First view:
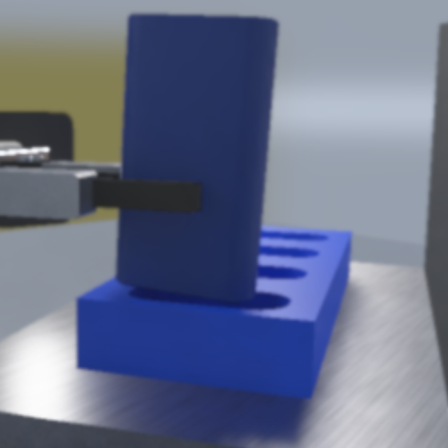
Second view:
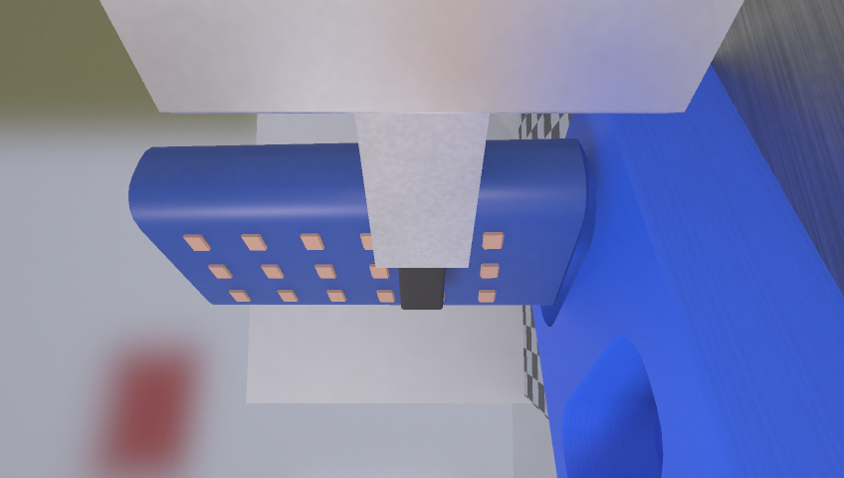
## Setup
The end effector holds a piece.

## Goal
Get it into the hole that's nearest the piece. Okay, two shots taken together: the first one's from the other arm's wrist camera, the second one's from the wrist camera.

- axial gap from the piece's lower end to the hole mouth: 0.0017 m
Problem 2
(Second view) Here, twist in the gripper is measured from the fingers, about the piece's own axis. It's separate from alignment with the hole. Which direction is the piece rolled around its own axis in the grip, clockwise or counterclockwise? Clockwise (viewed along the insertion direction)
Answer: clockwise
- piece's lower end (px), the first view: (184, 287)
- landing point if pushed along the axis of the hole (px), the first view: (184, 291)
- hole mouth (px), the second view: (560, 245)
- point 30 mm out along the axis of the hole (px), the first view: (210, 205)
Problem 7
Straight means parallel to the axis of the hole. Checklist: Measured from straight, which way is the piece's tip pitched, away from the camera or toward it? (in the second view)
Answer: The tip is pitched 3.9° toward the camera.
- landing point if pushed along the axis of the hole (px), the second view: (571, 231)
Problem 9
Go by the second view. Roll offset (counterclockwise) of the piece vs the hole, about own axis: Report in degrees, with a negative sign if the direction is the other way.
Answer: -2.9
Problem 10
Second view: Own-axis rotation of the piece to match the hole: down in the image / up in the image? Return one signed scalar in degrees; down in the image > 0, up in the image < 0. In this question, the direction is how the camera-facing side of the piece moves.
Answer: -2.9
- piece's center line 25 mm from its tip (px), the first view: (189, 213)
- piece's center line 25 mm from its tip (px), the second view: (452, 232)
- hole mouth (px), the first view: (208, 295)
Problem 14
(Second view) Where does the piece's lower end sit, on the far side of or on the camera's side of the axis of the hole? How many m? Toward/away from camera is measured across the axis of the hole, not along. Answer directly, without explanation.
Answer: 0.0088 m to the camera's side
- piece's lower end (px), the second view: (563, 231)
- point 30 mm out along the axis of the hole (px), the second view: (436, 245)
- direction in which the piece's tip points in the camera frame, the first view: [-0.06, 0.98, 0.18]
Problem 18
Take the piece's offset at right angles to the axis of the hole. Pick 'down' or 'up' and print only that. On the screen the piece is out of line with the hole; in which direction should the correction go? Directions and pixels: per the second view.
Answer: down
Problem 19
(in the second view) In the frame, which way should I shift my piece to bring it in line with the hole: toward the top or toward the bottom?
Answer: bottom
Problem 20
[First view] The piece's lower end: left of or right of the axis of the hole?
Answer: left
